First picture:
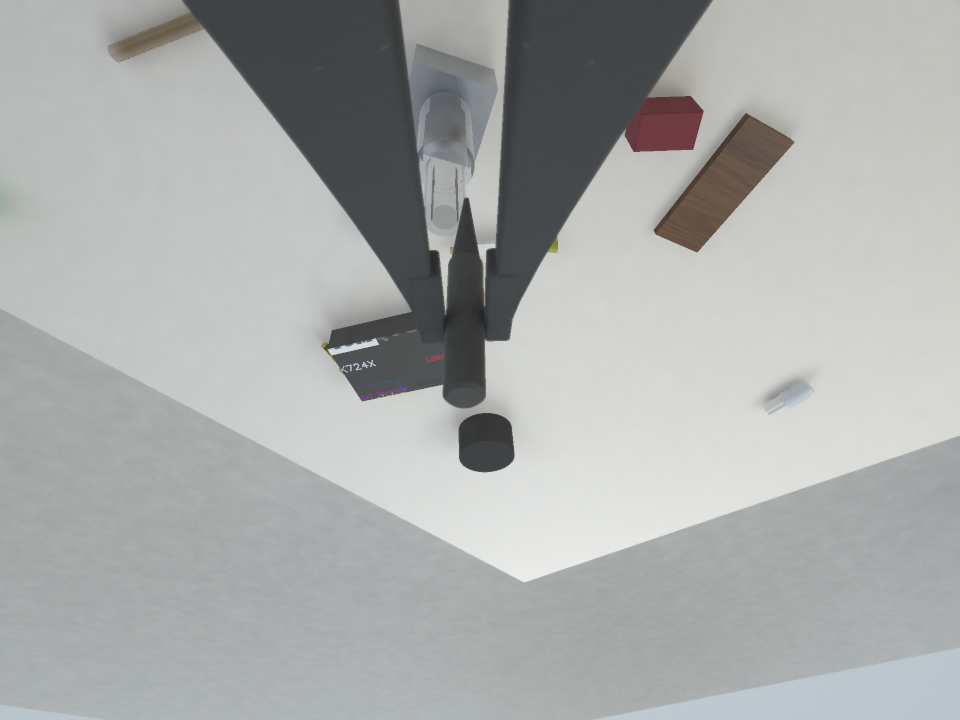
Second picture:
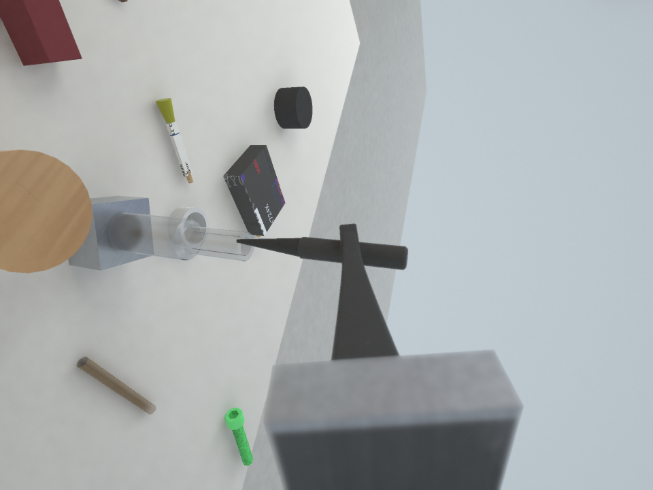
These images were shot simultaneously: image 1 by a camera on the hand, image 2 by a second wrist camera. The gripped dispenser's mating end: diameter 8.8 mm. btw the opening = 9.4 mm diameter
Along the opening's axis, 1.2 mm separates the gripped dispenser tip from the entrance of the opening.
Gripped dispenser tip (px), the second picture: (237, 240)
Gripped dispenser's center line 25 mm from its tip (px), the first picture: (465, 247)
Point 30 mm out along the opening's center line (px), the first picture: (444, 270)
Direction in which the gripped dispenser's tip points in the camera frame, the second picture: [-0.95, -0.09, 0.29]
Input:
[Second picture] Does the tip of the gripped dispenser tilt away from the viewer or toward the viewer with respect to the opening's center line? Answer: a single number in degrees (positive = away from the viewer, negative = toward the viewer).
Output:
-4
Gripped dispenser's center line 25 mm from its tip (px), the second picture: (284, 245)
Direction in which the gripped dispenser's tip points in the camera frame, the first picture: [-0.01, -0.76, 0.65]
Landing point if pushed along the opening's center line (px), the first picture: (466, 197)
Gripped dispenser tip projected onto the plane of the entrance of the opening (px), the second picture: (235, 240)
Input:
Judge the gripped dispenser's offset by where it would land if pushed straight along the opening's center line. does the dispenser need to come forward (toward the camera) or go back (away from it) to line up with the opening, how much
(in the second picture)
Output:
back, 10.0 mm
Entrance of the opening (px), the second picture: (246, 246)
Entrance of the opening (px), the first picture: (444, 217)
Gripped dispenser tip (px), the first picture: (466, 199)
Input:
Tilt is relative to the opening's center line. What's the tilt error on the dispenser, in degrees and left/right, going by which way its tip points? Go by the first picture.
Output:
2° right
